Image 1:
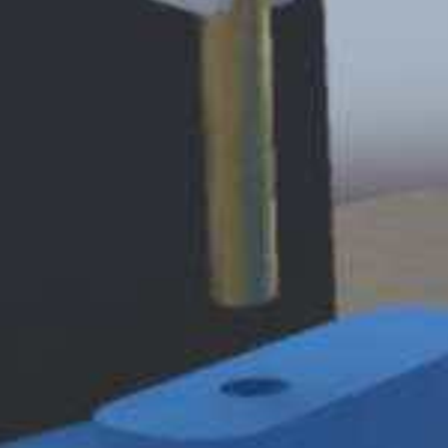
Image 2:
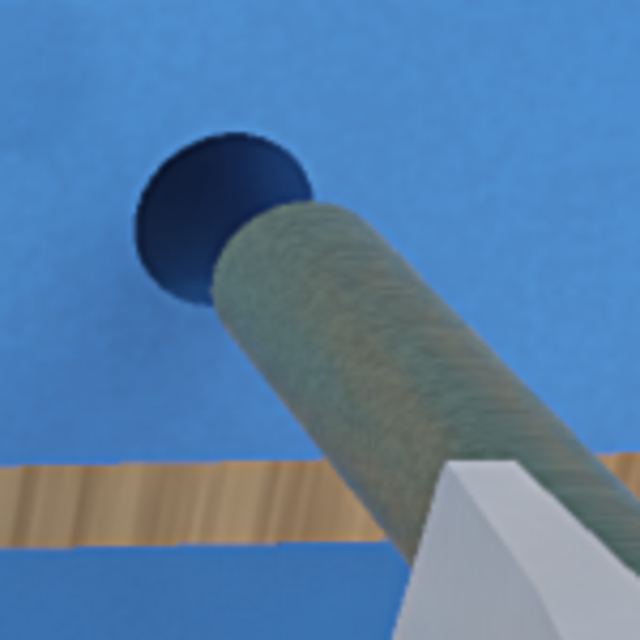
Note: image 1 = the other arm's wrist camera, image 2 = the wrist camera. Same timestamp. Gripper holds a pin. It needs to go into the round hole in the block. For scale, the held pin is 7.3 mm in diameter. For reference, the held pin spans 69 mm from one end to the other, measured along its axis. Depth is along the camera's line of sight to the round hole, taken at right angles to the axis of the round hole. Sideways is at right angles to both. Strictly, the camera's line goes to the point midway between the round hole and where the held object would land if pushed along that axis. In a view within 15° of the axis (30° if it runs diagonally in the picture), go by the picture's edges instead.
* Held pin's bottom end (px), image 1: (243, 294)
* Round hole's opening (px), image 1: (254, 386)
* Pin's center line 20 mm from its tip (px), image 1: (237, 118)
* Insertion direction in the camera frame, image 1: [0.08, 0.94, 0.32]
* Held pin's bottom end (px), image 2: (300, 281)
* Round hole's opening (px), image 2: (224, 220)
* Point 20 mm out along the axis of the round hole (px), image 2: (422, 337)
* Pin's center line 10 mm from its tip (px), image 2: (377, 369)
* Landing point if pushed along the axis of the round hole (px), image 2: (200, 220)
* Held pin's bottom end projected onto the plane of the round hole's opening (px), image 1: (249, 389)
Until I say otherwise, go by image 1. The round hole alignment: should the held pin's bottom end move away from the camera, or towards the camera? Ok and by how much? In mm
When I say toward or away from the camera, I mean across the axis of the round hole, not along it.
0.8 mm away
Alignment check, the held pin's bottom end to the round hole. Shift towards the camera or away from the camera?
Away
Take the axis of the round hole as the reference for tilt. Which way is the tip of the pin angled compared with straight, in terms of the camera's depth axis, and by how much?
Away from the camera, 8°
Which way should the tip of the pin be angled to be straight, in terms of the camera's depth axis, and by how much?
Toward the camera, 8°
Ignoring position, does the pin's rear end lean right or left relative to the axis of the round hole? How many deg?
1 degree right
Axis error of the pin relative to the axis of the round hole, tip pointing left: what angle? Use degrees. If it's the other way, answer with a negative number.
+1
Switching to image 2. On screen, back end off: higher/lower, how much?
Lower, 8°
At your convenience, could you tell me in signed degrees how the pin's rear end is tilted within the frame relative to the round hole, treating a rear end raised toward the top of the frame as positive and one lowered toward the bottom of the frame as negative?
-8°
